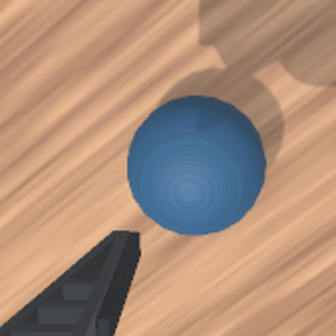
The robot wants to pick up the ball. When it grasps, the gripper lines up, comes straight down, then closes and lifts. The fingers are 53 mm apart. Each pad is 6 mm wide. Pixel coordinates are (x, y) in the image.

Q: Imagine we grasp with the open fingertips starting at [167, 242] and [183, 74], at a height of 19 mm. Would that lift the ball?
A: Yes
